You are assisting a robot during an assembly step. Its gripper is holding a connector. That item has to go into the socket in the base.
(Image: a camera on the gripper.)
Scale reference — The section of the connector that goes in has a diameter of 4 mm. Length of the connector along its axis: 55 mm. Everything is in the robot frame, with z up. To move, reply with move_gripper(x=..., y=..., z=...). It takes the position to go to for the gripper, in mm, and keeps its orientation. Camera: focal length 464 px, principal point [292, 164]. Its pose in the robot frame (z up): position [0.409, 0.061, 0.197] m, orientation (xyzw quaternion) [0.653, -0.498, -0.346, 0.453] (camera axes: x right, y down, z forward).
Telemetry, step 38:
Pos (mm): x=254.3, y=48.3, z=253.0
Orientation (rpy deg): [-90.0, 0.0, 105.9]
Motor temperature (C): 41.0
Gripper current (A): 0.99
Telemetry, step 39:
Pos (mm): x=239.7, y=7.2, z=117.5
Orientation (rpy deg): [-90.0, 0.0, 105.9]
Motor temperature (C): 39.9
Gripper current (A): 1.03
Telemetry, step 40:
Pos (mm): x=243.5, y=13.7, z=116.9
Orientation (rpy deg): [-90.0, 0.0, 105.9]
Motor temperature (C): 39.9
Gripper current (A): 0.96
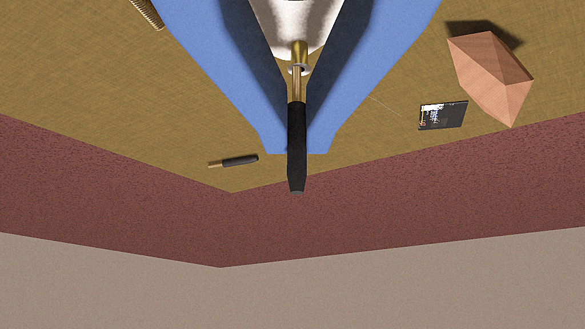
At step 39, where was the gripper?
x=239.7, y=7.2, z=117.5
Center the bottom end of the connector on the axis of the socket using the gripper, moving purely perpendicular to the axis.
move_gripper(x=241.8, y=12.0, z=116.9)
